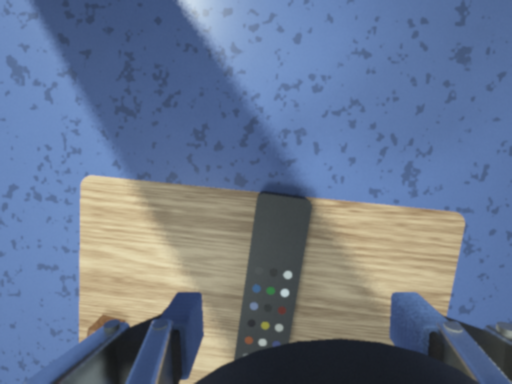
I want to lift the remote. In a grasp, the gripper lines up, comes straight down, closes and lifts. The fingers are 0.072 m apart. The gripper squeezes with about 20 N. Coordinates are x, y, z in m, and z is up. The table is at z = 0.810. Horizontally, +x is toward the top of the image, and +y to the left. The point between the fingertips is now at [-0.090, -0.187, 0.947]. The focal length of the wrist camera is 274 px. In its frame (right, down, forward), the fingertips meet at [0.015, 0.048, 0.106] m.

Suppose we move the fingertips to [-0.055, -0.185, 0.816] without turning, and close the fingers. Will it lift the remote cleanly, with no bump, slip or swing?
No

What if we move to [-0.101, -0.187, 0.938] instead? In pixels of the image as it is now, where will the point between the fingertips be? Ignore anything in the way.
[292, 327]

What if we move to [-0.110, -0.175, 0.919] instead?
[264, 320]

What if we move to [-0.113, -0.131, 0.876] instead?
[198, 284]

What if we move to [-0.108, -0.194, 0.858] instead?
[291, 267]
